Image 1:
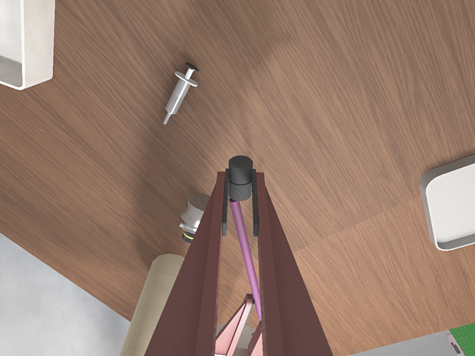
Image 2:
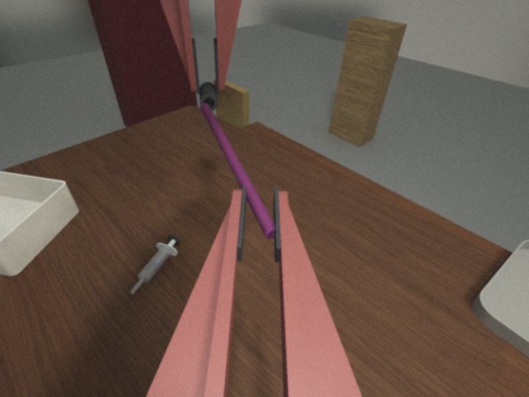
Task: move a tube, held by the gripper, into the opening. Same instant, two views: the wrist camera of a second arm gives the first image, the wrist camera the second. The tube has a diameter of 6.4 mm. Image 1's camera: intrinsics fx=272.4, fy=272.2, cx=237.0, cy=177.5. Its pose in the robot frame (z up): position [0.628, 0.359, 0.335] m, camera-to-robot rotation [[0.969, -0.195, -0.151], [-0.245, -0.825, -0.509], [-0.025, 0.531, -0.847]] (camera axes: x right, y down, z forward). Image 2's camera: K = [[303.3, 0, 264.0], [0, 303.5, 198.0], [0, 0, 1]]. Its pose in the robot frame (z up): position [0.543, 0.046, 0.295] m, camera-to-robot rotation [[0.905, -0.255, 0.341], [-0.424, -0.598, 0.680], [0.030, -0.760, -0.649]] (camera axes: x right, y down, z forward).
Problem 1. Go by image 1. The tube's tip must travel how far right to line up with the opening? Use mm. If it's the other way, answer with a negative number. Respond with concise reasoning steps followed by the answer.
Tip at (233,199), opening at (239,194)
Gap along the axis ≈ 4.5 mm
Pushed straight in, it lands at (233,193)
Its miss has a component of 6.0 px left
Scale that way ≈ 1.63 px/mm
Offset = 6.0 / 1.63 = 3.7 mm
Answer: 3.7
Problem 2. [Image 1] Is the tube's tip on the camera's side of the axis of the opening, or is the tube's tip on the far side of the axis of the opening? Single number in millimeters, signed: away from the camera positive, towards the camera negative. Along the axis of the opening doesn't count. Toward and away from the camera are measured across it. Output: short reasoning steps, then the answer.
Image 1: tip at (233,199), opening at (239,194)
Image 2: tip at (204,106), opening at (209,102)
Let g be the gap along the axis, d the offset away from image 1's camera, and s the offset to the right in image 1
s ≈ -3.7 mm
In image 1 it looks 3.0 mm out along the axis: 0.79 g - 0.61 d - 0.01 s = 3.0
In image 2 it looks 2.7 mm out along the axis: 0.42 g + 0.91 d = 2.7
Solving: g = 4.5 mm, d = 0.9 mm
Answer: 0.9
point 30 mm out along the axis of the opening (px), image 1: (238,229)
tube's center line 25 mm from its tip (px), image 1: (240,228)
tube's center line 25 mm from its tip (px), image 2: (212,122)
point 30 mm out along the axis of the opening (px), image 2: (210,122)
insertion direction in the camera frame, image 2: [-0.17, -0.67, 0.72]
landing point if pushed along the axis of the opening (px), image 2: (204,104)
